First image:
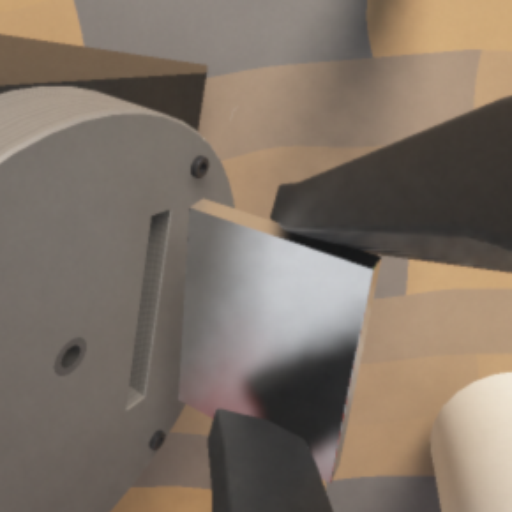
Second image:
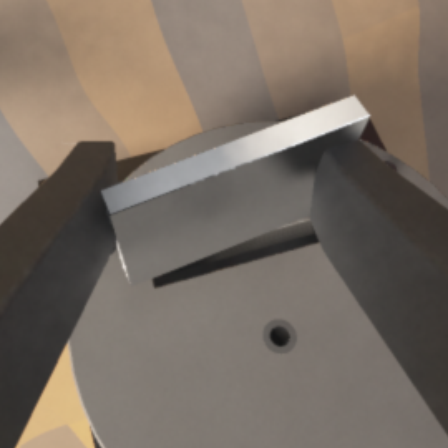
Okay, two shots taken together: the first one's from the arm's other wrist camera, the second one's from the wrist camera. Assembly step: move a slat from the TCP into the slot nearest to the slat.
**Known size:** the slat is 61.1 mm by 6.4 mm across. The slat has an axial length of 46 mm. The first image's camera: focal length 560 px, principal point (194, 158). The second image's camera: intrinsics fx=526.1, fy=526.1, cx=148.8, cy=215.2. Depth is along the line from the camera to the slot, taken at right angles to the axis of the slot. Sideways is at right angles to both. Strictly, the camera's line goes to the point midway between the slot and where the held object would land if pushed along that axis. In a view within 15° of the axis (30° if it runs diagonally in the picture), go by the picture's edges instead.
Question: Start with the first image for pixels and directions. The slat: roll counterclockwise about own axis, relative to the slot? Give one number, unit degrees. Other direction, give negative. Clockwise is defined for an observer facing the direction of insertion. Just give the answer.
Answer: 6
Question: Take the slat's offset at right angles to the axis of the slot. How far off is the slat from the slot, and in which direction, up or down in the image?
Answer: 8 mm up
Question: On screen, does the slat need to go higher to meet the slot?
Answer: No
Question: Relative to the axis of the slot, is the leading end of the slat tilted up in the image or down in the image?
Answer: down
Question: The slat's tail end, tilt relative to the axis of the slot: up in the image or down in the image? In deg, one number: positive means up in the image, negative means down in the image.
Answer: 5
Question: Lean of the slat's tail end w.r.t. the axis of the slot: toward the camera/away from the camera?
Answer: away
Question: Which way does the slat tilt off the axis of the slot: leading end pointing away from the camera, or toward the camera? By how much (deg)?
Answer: toward, 3°
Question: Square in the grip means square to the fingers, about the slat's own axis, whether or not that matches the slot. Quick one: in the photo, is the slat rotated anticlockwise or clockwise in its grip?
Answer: It's rotated anticlockwise in its grip.
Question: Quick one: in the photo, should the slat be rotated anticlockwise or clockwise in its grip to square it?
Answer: It should be rotated clockwise in its grip.
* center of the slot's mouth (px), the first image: (148, 313)
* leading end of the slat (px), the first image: (189, 304)
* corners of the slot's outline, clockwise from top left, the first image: (152, 217), (171, 210), (144, 396), (126, 409)
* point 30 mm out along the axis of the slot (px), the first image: (234, 366)
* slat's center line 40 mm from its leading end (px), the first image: (331, 367)
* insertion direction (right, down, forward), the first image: [-0.78, -0.29, 0.55]
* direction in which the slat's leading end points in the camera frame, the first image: [-0.84, -0.24, 0.49]
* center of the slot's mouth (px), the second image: (247, 249)
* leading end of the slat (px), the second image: (224, 238)
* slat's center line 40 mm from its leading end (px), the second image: (235, 165)
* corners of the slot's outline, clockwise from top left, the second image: (148, 263), (334, 213), (343, 234), (155, 287)
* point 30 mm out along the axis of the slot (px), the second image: (266, 212)
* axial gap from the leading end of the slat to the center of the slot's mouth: 12 mm
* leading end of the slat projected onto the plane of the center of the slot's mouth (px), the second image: (219, 251)
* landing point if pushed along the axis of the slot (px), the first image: (155, 285)
